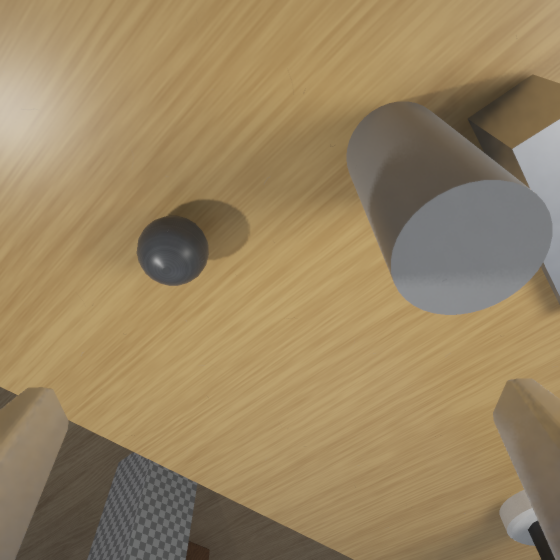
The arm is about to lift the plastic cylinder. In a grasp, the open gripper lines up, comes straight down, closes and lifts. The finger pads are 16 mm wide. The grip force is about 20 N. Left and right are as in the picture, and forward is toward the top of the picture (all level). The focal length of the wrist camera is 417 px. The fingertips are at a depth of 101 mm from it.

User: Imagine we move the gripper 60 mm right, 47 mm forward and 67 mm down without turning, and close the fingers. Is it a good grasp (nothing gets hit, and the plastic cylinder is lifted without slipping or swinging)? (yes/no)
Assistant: no
